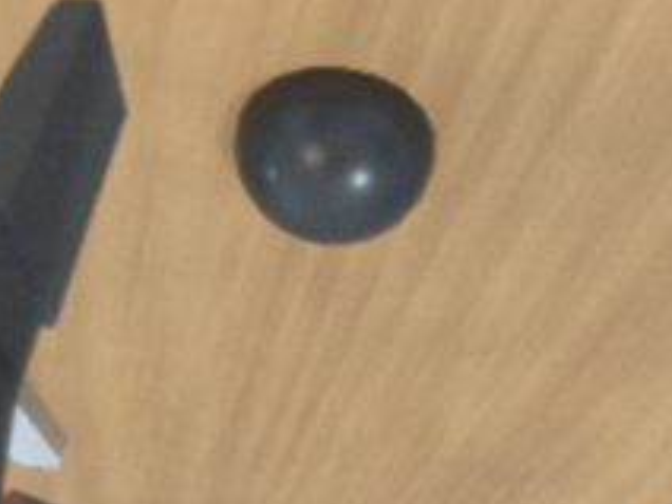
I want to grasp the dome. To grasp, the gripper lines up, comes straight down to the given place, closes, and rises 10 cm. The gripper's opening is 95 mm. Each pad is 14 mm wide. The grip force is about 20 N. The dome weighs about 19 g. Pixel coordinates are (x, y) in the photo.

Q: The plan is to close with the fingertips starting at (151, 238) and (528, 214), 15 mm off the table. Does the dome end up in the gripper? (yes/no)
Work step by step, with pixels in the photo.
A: Way in: clear.
The fingers overlap it by 9 mm from their tips.
They meet a corner or a slope.
That's too steep for friction to hold.
Answer: no
